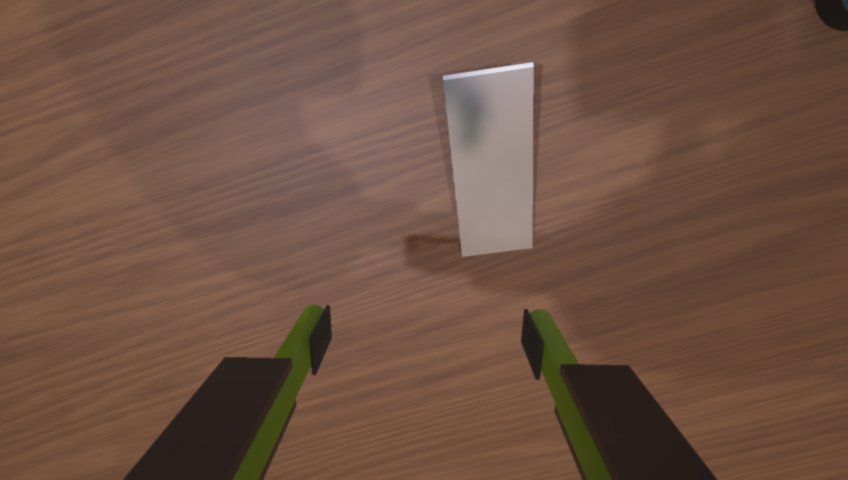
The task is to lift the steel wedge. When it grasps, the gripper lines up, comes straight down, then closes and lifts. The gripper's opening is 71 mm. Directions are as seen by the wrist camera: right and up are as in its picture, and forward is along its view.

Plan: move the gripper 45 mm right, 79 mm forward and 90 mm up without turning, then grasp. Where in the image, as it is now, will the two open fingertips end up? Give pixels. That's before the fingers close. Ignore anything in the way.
(443, 135) and (568, 137)

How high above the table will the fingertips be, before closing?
8 mm

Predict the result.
It's held firmly, and lifts cleanly.
